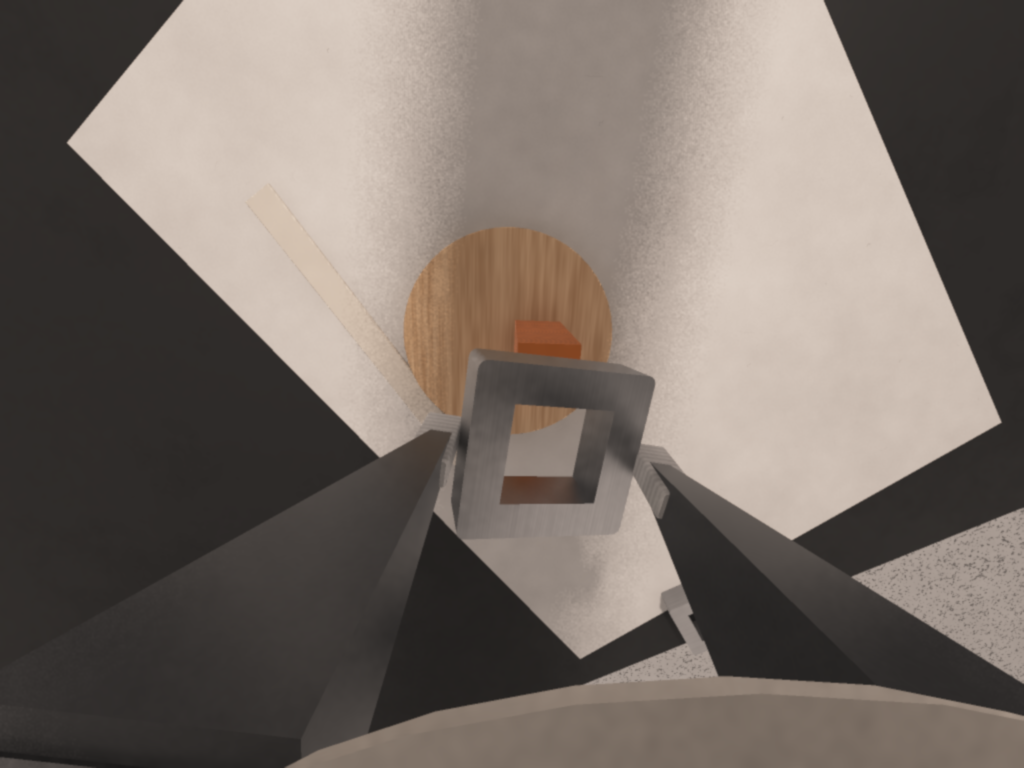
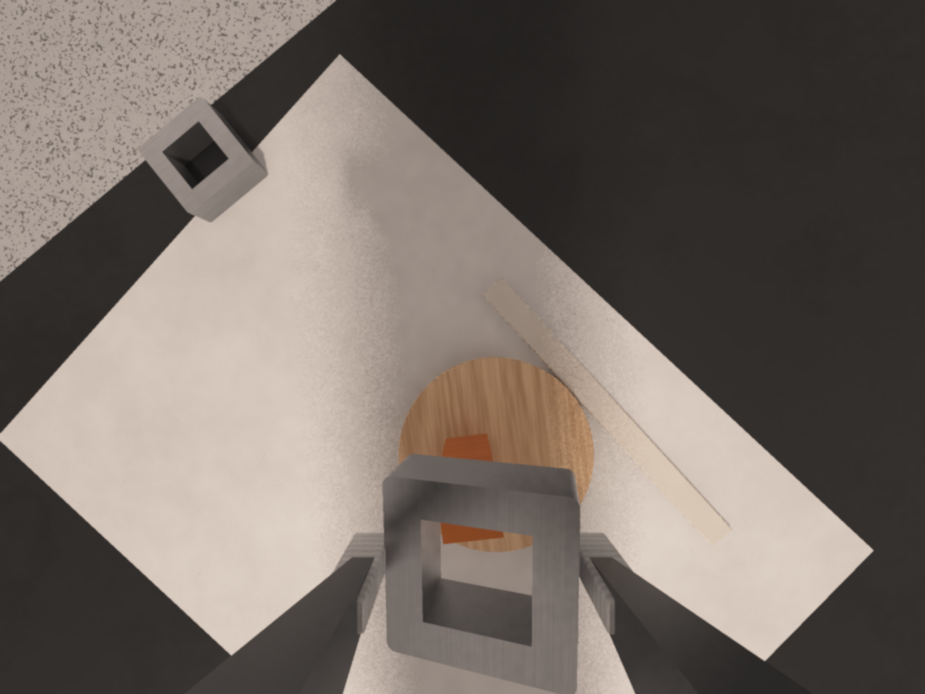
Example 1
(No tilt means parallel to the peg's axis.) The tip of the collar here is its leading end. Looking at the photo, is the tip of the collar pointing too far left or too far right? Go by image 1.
It's pointing too far left.
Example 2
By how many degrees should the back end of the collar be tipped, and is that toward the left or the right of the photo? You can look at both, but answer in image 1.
13.8°, toward the left.
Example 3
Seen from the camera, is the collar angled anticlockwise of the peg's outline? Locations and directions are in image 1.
No
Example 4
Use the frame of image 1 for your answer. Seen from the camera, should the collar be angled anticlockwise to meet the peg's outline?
Yes
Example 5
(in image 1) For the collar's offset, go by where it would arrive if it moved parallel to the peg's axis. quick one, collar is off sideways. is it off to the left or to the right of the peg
to the left
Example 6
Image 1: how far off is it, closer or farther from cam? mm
farther, 6 mm
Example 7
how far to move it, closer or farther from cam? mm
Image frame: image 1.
closer, 6 mm
